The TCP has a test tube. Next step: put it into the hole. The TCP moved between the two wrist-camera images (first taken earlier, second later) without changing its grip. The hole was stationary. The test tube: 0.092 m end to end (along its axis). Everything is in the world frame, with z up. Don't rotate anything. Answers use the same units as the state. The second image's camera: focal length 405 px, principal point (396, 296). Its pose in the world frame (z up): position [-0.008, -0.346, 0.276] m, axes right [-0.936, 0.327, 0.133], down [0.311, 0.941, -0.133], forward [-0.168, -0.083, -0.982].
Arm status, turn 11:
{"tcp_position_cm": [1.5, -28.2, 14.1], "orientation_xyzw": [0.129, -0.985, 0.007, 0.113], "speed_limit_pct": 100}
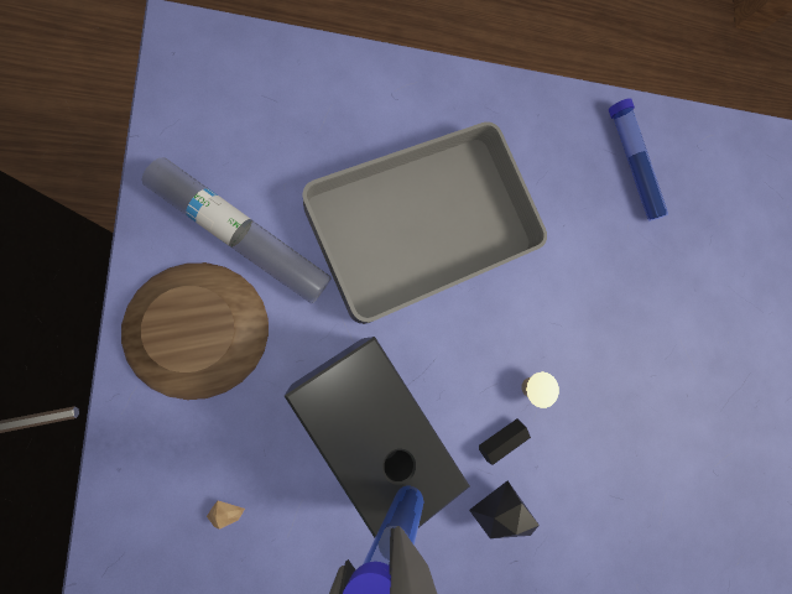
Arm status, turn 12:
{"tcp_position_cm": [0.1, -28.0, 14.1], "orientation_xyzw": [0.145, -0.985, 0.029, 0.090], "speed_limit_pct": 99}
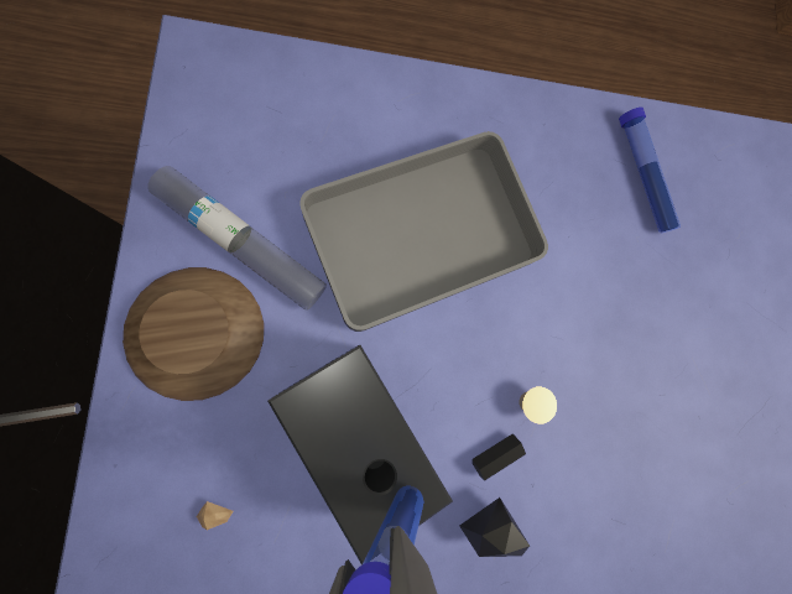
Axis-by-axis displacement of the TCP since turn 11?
[-1.4, 0.2, 0.0]
